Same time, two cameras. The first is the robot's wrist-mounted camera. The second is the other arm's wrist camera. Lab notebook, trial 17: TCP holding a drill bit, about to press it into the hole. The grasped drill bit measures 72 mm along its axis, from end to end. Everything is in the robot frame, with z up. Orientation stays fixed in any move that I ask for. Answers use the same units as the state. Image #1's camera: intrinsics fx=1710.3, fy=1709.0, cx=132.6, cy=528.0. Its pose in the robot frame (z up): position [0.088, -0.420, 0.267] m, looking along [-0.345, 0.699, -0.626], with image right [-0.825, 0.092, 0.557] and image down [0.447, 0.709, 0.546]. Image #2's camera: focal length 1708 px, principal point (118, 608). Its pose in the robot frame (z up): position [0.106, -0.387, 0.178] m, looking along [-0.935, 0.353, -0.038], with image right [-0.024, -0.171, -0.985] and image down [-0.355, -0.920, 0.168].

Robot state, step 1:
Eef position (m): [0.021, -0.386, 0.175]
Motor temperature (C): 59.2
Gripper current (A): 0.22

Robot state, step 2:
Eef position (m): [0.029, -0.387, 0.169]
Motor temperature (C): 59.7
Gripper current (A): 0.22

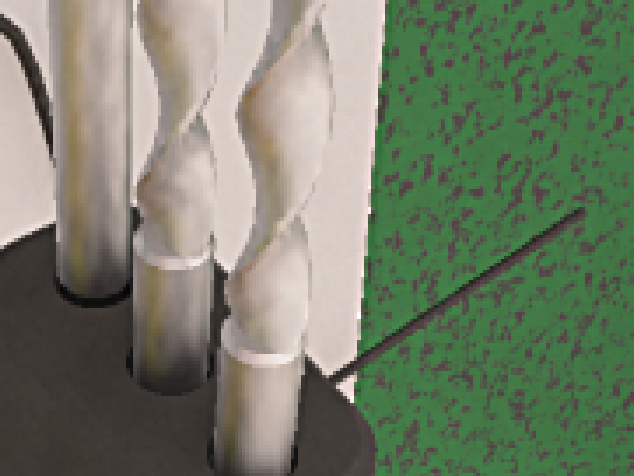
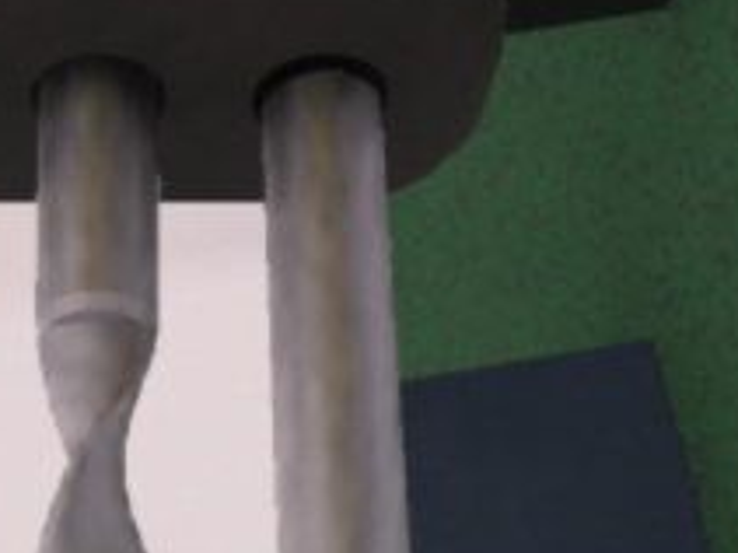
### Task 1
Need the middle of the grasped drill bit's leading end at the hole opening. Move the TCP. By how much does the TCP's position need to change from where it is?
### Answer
[0.000, 0.000, 0.000]
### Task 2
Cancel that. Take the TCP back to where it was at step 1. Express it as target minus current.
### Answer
[-0.008, 0.001, 0.006]
